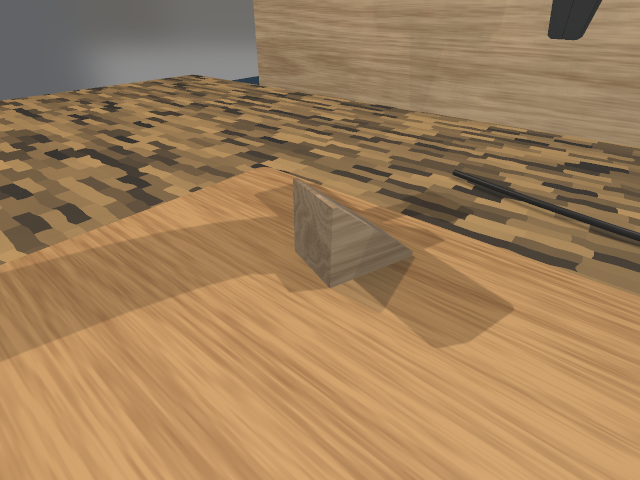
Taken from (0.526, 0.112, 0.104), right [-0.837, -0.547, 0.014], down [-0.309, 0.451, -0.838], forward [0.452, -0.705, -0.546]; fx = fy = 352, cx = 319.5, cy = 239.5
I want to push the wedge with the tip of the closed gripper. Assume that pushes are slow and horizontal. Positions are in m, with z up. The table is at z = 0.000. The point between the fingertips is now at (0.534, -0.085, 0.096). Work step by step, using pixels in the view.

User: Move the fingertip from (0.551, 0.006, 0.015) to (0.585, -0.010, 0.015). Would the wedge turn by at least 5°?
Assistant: Center of mass: (342, 234)
Path: (415, 291) to (356, 243)
The line of the push goes through the center of mass.
That leaves almost no lever to turn it.
Answer: No
